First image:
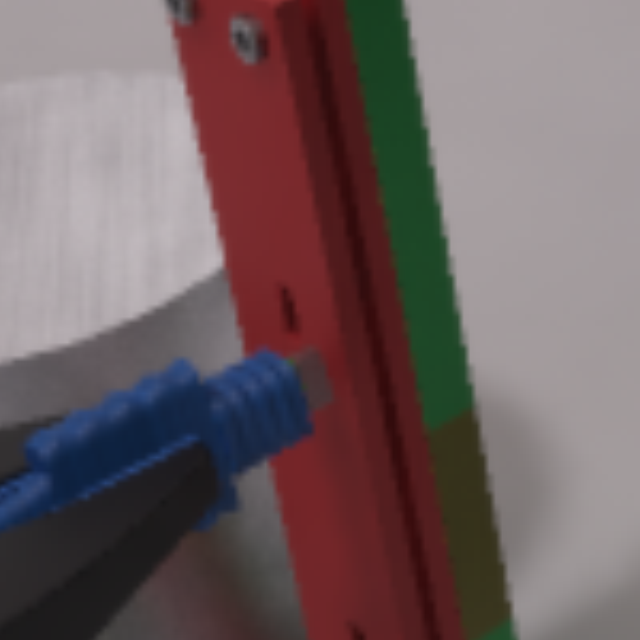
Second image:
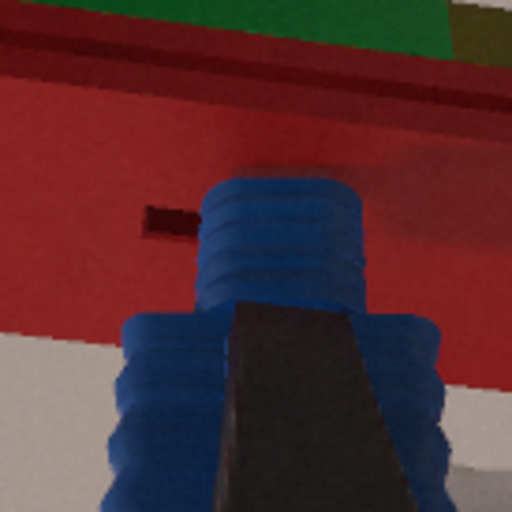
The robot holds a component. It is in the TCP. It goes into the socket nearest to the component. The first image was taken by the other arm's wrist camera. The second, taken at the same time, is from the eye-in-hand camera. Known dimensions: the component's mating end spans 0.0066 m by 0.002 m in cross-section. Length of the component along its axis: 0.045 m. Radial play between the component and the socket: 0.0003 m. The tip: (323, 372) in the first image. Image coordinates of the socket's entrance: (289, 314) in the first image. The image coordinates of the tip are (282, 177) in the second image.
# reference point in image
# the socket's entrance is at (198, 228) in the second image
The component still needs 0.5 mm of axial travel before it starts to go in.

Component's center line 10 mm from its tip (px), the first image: (246, 414)
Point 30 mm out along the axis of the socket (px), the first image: (48, 440)
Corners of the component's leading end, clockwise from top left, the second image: (232, 166), (332, 166), (331, 188), (233, 187)
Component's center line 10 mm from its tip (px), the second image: (281, 287)
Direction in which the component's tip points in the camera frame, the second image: [0.03, -0.72, 0.70]
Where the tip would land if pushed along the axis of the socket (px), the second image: (282, 172)
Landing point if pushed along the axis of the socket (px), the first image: (326, 370)

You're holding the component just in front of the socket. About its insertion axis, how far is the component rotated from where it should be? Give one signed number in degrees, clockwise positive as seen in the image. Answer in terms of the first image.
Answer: -9°

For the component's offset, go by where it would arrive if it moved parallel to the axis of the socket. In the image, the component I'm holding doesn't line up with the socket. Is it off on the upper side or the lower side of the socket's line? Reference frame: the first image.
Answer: lower

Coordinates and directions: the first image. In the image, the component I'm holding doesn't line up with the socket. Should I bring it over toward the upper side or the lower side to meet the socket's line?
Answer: upper

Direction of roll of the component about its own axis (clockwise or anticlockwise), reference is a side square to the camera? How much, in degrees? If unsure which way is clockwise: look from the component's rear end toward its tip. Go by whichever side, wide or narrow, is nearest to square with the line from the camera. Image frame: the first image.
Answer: Can't tell exactly from this view: somewhere between 71° clockwise and 19° clockwise. I'd look again from closer, or from another side.

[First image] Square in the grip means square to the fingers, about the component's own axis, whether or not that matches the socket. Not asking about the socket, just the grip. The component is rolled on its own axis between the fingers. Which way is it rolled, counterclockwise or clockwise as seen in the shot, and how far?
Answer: Counterclockwise, 9°

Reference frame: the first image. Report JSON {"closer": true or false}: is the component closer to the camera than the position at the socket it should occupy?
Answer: {"closer": true}

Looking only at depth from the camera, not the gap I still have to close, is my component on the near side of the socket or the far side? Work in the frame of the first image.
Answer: It's on the near side.

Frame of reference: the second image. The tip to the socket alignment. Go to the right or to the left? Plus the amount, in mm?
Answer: 6 mm left

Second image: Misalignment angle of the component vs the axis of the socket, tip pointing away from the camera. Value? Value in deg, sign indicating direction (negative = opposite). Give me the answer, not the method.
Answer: 0
